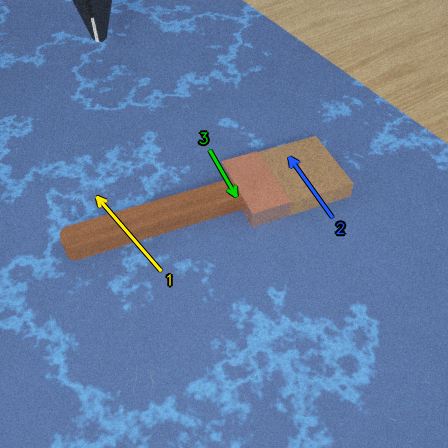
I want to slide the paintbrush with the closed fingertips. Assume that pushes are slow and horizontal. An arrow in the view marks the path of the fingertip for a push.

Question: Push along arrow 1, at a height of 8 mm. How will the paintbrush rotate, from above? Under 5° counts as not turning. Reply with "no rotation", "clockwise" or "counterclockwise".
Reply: clockwise
